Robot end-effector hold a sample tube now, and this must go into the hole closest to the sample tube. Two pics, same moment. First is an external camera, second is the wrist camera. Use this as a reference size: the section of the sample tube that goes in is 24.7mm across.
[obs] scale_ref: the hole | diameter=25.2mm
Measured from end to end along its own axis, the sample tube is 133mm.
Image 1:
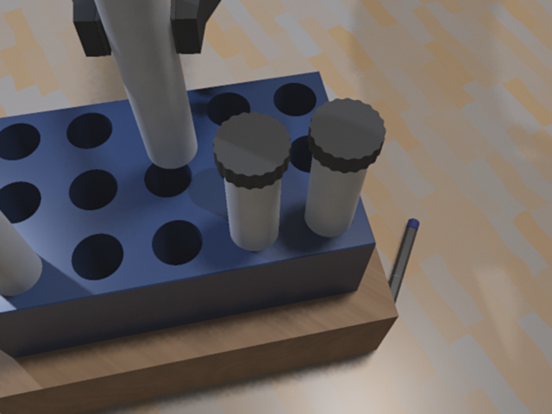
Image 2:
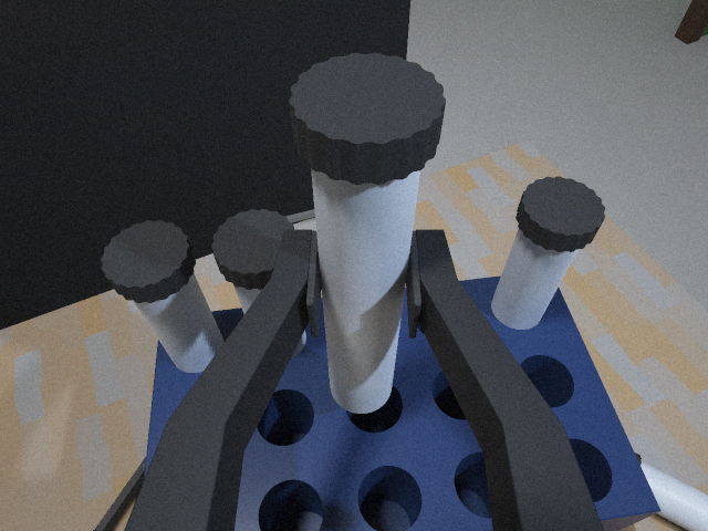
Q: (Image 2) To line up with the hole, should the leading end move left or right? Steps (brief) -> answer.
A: Leading end at (360, 385), hole at (373, 404)
Gap along the axis ≈ 23.7 mm
Pushed straight in, it lands at (361, 407)
Its miss has a component of 12.7 px left
Scale that way ≈ 2.28 px/mm
Offset = 12.7 / 2.28 = 5.6 mm
Final answer: Right
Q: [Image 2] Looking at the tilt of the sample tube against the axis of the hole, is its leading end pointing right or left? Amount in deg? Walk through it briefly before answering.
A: Leading end at (360, 385)
50 mm back along its center line: (362, 318)
If it were straight, that would be at (360, 321)
The difference has a component of 1.9 px right
At about 3.09 px/mm, that's 1.9 / 3.09 = 0.6 mm
Its top leans asin(0.6 / 50) = 1° that way, so its leading end points left
Final answer: Left, 1 deg
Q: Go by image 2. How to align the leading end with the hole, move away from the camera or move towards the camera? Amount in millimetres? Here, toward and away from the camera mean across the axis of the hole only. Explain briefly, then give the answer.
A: Image 2: leading end at (360, 385), hole at (373, 404)
Image 1: leading end at (172, 148), hole at (168, 177)
Let g be the gap along the axis, d the offset away from image 2's camera, and s the offset to the right in image 2
s ≈ -5.6 mm
In image 2 it looks 7.1 mm out along the axis: 0.37 g + 0.93 d + 0.03 s = 7.1
In image 1 it looks 13.1 mm out along the axis: 0.55 g - 0.8 d + 0.23 s = 13.1
Solving: g = 23.8 mm, d = -1.6 mm
Final answer: Away, 1.6 mm
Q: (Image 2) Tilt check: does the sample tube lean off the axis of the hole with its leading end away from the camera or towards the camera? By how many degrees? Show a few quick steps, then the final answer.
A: If it were straight, the sample tube would be seen about 24° from end-on
It's seen about 25° from end-on
Its top leans 25 - 24 = 1° away from the camera, so its leading end points towards the camera
Final answer: Towards, 1 deg
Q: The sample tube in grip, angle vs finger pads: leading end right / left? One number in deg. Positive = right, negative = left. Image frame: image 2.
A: -1
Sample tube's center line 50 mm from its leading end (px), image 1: (154, 81)
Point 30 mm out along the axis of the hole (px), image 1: (159, 143)
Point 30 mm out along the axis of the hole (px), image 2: (375, 375)
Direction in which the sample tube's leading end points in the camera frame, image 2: [0.00, 0.62, 0.79]
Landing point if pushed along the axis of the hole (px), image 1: (178, 174)
